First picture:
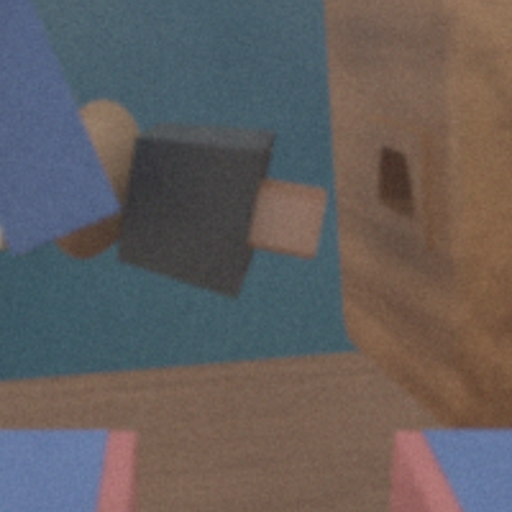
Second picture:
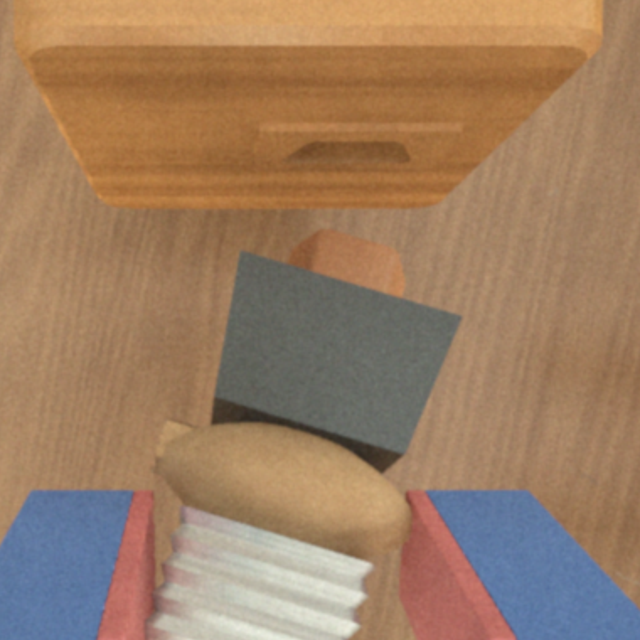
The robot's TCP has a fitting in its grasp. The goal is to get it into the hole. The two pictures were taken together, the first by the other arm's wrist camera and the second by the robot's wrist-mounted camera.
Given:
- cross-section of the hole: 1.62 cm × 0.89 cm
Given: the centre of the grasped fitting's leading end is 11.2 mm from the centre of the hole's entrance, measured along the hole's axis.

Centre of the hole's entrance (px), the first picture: (394, 181)
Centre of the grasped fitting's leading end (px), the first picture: (321, 222)
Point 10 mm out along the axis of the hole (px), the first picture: (325, 189)
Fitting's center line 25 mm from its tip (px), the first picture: (145, 189)
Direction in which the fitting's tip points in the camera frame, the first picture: [0.98, 0.19, -0.09]
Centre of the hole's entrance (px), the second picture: (350, 152)
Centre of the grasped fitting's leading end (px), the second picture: (354, 251)
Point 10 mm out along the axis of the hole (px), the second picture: (350, 235)
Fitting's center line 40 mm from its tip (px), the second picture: (266, 555)
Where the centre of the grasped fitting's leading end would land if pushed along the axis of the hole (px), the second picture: (354, 163)
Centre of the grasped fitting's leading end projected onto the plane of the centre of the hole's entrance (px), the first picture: (398, 212)
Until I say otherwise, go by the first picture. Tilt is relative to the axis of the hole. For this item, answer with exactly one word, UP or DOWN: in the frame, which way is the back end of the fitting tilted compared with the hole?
UP
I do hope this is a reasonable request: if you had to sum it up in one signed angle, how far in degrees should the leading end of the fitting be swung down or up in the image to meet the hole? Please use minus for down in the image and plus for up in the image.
+18°
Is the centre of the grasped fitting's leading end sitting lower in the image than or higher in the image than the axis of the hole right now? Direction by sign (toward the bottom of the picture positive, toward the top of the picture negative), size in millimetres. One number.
4.4
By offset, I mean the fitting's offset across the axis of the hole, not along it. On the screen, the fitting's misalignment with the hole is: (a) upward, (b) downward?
(b) downward
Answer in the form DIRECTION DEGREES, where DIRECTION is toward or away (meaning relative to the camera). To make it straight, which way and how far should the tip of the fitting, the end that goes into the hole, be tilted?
away 14
